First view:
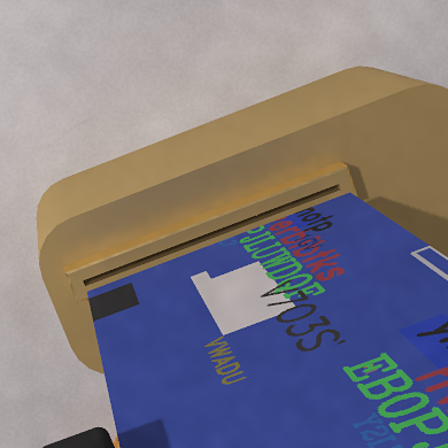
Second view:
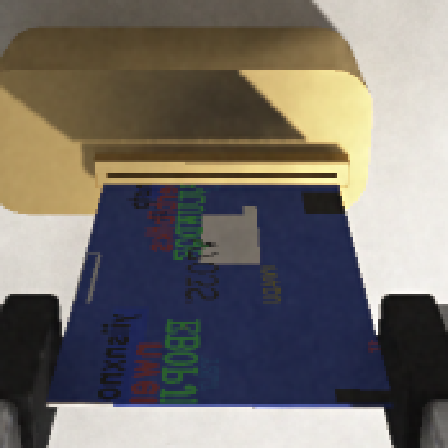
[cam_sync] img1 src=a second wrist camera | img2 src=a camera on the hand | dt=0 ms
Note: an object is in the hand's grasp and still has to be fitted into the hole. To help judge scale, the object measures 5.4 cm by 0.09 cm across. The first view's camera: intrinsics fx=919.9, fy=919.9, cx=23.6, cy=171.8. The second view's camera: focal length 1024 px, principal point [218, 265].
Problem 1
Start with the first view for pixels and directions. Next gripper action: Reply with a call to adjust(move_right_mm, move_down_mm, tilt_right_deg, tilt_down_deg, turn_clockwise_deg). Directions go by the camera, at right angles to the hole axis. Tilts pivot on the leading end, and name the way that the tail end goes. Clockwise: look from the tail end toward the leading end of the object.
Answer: adjust(-0.1, 0.1, 0, 0, 0)
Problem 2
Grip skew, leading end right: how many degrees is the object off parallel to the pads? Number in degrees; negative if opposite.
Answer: 0
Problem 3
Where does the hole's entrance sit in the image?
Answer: [210, 235]
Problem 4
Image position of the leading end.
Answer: [217, 244]
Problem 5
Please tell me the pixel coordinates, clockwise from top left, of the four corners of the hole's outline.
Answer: [87, 278], [334, 185], [336, 191], [89, 284]
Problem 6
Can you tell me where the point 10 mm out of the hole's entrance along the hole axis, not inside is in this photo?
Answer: [221, 250]
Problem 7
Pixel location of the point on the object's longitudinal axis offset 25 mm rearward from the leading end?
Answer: [249, 287]
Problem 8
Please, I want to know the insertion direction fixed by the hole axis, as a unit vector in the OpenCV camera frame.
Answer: [0.00, -0.21, 0.98]
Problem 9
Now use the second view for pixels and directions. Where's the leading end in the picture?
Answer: [221, 185]
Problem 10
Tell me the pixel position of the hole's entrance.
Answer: [221, 174]
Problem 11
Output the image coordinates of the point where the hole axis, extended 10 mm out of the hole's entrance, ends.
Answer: [221, 192]
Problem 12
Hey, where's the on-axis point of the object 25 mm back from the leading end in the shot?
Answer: [220, 233]
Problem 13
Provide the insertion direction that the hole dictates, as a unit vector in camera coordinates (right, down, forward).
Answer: [0.00, -0.47, 0.88]
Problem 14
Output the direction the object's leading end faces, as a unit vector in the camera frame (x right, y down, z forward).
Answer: [0.00, -0.47, 0.88]
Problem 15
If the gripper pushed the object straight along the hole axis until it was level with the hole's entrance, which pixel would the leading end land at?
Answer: [221, 175]
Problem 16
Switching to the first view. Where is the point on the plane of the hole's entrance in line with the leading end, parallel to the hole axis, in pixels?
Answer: [211, 235]
